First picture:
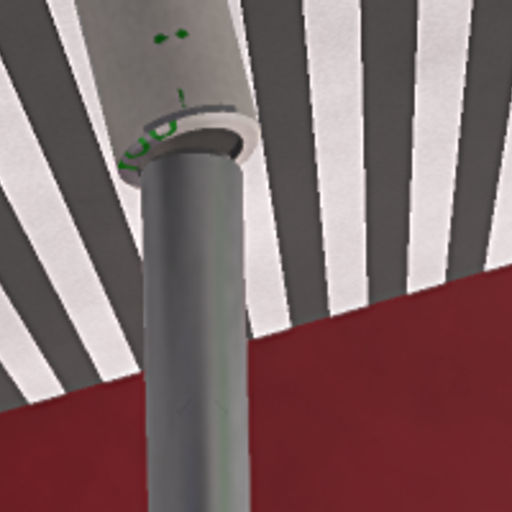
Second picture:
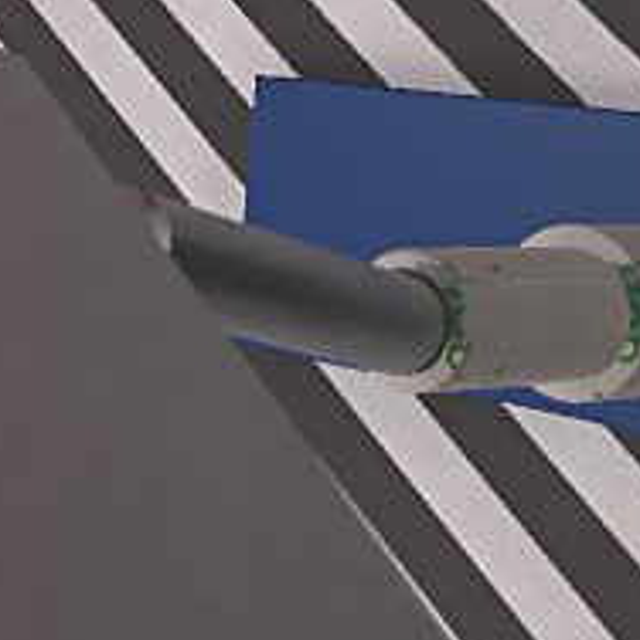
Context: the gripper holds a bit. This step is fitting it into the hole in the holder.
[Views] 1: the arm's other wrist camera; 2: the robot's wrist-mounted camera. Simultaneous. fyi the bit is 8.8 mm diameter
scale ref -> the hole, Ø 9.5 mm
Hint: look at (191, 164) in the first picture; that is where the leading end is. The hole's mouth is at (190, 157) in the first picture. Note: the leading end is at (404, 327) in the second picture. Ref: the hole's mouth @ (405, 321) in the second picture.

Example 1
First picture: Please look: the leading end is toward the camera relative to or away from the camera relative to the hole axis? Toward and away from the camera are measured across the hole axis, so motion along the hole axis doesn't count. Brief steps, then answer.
The first picture: leading end at (191, 164), hole at (190, 157)
The second picture: leading end at (404, 327), hole at (405, 321)
Let g be the gap along the axis, d the offset away from the first picture's camera, and s the offset to the right in the first picture
s ≈ -0.1 mm
In the first picture it looks 0.6 mm out along the axis: 0.91 g + 0.42 d = 0.6
In the second picture it looks 0.5 mm across the axis (down is positive): -0.74 d + 0.67 s = 0.5
Solving: g = 1.0 mm, d = -0.8 mm
Answer: toward
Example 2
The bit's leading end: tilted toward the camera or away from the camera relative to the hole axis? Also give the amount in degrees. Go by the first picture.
1° toward
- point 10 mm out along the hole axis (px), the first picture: (219, 269)
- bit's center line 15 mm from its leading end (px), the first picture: (195, 341)
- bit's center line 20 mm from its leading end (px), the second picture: (280, 291)
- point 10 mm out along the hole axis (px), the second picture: (331, 324)
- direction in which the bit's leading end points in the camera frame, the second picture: [0.68, 0.22, 0.70]
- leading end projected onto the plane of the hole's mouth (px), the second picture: (410, 326)
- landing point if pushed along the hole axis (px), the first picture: (188, 153)
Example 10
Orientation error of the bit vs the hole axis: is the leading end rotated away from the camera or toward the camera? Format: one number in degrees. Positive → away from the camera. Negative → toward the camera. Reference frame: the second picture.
9
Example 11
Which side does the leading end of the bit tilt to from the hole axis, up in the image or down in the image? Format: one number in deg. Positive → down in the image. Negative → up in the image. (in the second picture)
10
